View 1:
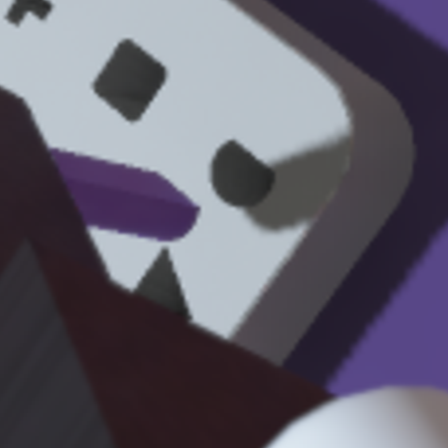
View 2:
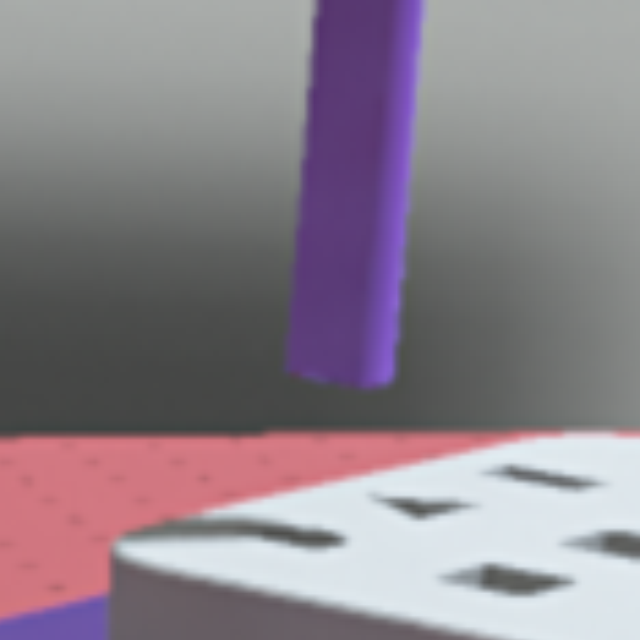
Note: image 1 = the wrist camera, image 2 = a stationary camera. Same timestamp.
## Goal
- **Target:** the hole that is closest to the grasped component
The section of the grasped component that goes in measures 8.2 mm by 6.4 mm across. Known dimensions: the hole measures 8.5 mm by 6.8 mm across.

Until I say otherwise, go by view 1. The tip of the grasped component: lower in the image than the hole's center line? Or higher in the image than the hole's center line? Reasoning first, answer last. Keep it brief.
Tip at (169, 206), hole at (242, 172)
Gap along the axis ≈ 11.6 mm
Pushed straight in, it lands at (218, 214)
Its miss has a component of 45.9 px down in the image
Scale that way ≈ 8.41 px/mm
Offset = 45.9 / 8.41 = 5.5 mm
=> Lower

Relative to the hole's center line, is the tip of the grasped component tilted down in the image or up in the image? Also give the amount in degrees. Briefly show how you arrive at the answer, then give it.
Tip at (169, 206)
20 mm back along its center line: (72, 185)
If it were straight, that would be at (76, 190)
The difference has a component of 4.6 px up in the image
At about 9.26 px/mm, that's 4.6 / 9.26 = 0.5 mm
Its rear end leans asin(0.5 / 20) = 1° that way, so its tip points down in the image
=> Down, 1°

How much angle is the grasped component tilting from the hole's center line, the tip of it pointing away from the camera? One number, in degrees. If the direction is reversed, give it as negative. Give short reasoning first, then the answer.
Tip at (169, 206)
20 mm back along its center line: (72, 185)
If it were straight, that would be at (76, 190)
The difference has a component of 5.0 px farther from the camera
At about 8.01 px/mm, that's 5.0 / 8.01 = 0.6 mm
Its rear end leans asin(0.6 / 20) = 2° that way, so its tip points closer to the camera
=> -2

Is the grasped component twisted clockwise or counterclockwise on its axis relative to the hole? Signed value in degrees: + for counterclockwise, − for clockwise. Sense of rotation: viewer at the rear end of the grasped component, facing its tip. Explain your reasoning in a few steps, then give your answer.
Across its tip, its midline runs from (154, 228) to (185, 184)
Matched to the hole, that would run from (154, 228) to (185, 184)
So it's rolled about 0°
=> 0

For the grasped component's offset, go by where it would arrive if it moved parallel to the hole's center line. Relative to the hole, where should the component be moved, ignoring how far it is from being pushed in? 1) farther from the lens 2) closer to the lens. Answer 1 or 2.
2

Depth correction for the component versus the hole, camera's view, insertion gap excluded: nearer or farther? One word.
nearer

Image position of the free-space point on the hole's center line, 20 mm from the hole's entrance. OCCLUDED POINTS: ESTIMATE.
(156, 155)

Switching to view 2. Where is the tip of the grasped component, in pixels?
(338, 377)

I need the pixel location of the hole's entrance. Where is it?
(292, 537)

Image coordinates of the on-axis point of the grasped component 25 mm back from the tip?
(365, 51)

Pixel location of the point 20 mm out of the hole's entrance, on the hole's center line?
(306, 276)

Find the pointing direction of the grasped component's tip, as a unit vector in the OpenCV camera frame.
[-0.07, 0.97, 0.24]

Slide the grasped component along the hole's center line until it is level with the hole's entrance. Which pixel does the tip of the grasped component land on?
(330, 525)
